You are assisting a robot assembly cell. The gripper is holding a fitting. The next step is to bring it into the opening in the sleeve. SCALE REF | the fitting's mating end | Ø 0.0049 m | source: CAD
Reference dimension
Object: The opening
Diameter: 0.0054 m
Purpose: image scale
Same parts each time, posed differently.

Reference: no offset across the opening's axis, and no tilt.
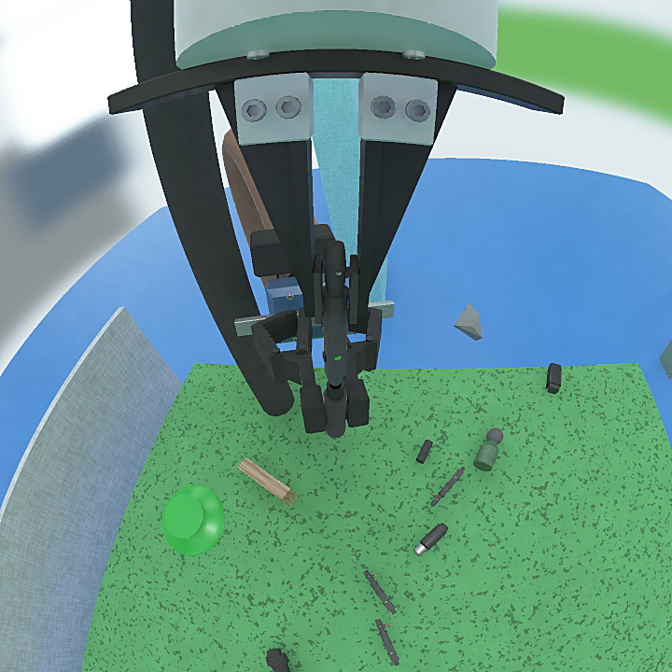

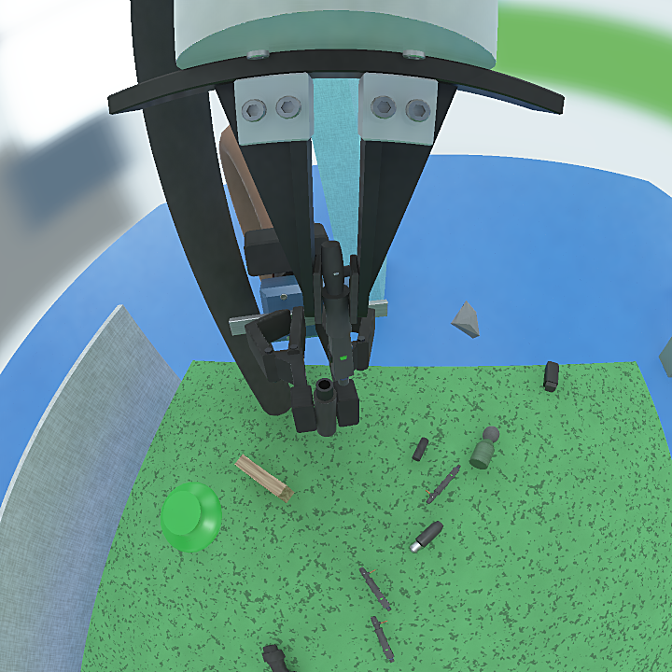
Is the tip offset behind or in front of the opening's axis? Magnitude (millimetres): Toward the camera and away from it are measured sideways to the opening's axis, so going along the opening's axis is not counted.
In front, 1 mm
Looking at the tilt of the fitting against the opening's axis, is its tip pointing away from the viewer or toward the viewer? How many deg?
Toward, 0.8 degrees
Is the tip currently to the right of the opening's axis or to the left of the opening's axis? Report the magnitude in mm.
Right, 9 mm
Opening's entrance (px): (324, 384)
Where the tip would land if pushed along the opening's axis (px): (343, 385)

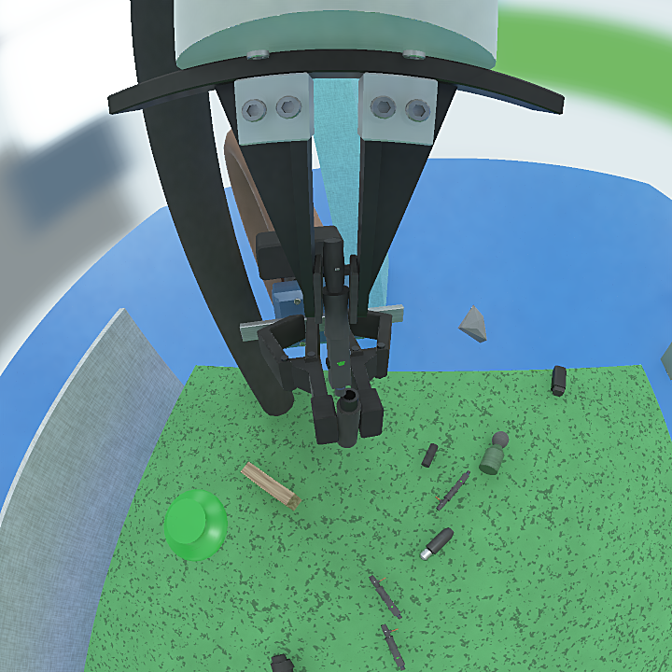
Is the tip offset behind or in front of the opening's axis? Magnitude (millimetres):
0 mm
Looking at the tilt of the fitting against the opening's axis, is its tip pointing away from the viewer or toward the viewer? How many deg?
Toward, 9.1 degrees
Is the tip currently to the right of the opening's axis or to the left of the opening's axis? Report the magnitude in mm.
Left, 4 mm
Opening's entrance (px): (349, 395)
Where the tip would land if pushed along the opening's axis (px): (340, 393)

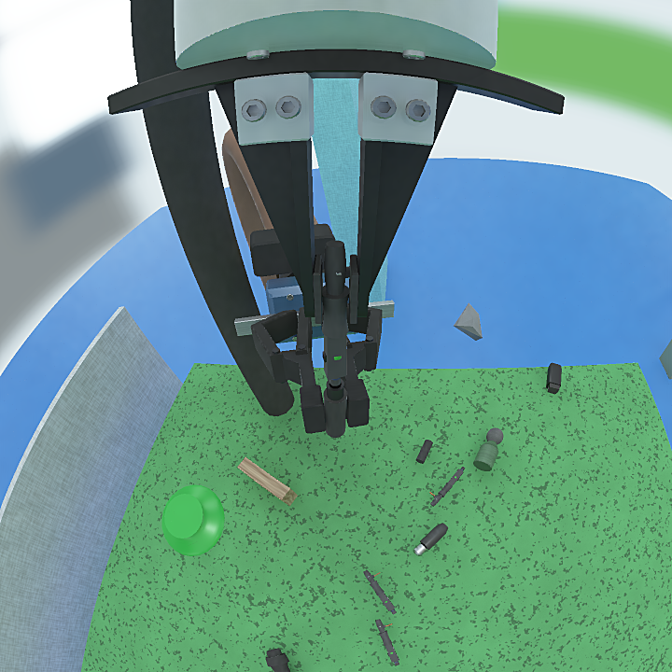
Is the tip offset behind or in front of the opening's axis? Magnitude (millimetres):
0 mm
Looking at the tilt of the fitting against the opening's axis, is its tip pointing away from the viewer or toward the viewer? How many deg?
0.0 degrees
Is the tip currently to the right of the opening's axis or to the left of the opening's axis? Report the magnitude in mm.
0 mm
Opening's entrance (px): (335, 384)
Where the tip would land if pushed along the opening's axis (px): (335, 383)

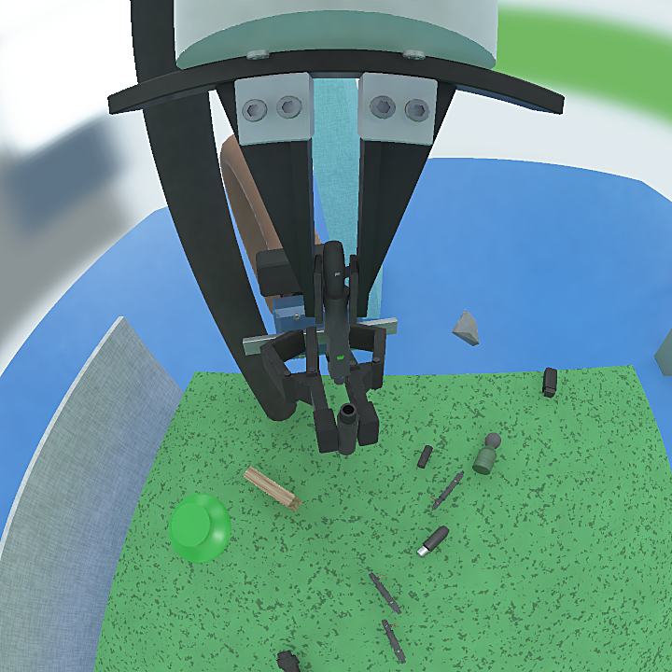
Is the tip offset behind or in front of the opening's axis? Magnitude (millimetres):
Behind, 4 mm
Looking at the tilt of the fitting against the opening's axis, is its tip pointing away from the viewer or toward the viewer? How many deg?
Away, 0.8 degrees
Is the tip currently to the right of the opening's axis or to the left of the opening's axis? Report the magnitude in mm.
Left, 5 mm
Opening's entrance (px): (348, 409)
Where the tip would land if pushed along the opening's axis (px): (339, 402)

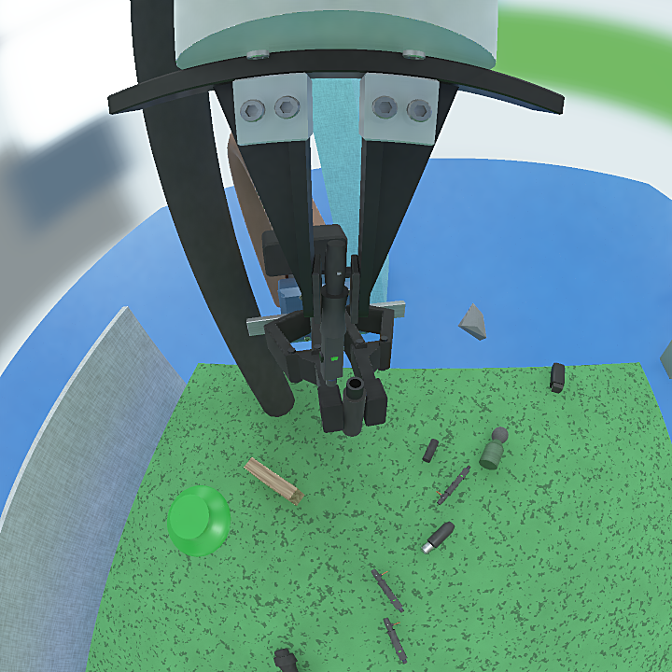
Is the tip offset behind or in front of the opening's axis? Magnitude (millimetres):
In front, 2 mm
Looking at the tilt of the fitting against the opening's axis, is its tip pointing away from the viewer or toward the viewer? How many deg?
Toward, 0.9 degrees
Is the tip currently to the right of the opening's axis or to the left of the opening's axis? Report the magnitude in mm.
Left, 11 mm
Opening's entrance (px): (355, 383)
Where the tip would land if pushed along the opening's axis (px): (331, 385)
